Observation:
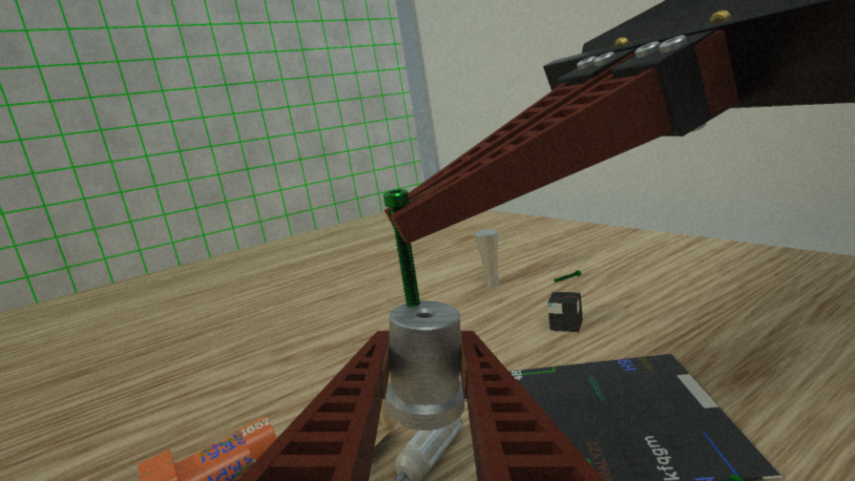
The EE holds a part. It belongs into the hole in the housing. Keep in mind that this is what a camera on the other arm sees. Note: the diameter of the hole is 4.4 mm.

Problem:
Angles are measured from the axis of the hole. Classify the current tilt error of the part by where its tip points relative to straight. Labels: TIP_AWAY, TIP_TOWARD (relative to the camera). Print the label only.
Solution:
TIP_AWAY
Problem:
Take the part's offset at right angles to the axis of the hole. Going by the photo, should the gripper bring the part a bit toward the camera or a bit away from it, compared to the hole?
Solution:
A bit toward the camera, 5.1 mm.
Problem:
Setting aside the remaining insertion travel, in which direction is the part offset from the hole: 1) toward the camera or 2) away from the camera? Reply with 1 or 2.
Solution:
2
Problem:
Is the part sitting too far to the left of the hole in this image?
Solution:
Yes
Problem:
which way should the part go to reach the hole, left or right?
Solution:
right
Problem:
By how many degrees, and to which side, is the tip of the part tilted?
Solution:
8° to the right
